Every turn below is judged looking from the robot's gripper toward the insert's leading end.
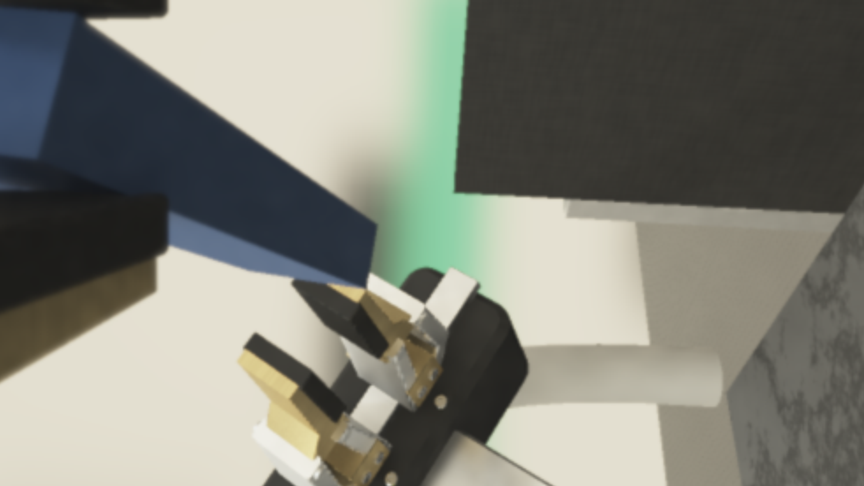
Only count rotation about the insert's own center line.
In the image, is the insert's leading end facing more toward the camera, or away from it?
Away
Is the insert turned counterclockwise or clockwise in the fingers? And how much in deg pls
Clockwise, 5.7°
